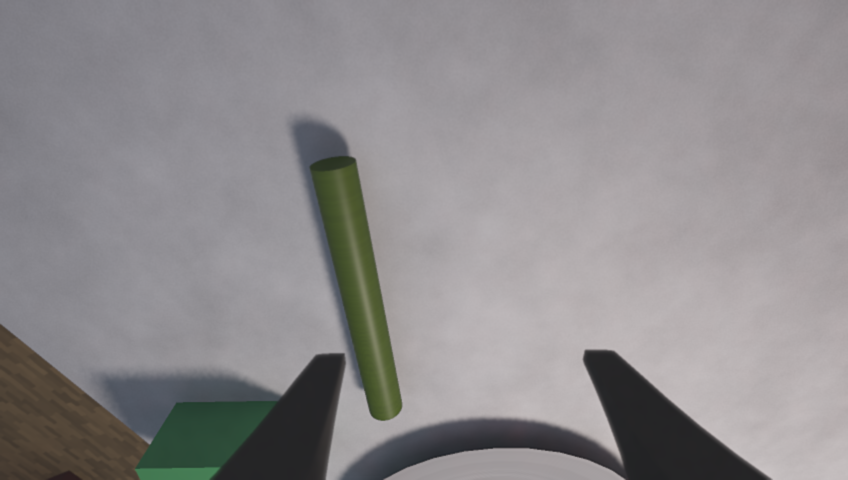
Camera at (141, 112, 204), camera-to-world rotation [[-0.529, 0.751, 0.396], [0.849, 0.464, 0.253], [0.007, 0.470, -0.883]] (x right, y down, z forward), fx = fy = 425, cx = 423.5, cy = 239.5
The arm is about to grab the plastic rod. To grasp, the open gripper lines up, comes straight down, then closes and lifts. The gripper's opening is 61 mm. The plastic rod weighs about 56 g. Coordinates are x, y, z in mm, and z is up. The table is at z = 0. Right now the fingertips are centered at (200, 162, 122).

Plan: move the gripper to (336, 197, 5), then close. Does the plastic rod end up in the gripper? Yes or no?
Yes

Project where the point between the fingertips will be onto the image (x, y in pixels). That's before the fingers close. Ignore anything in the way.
(374, 383)

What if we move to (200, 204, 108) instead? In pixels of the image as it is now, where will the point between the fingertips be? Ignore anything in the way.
(573, 377)

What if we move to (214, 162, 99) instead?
(431, 332)

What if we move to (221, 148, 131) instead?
(373, 413)

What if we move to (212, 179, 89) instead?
(477, 328)
